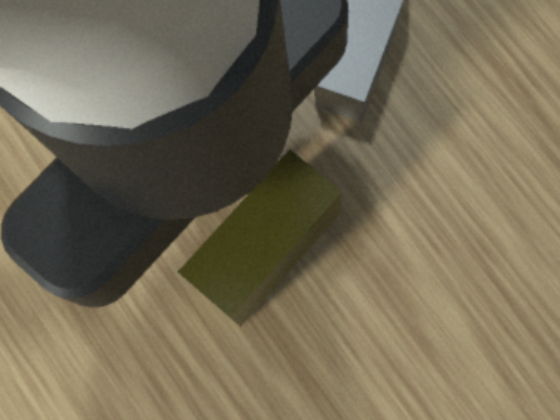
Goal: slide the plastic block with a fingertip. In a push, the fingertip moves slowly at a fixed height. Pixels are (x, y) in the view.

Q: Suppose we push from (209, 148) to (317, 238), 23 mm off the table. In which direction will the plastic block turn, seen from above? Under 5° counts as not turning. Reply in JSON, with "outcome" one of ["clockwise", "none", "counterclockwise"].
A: {"outcome": "clockwise"}
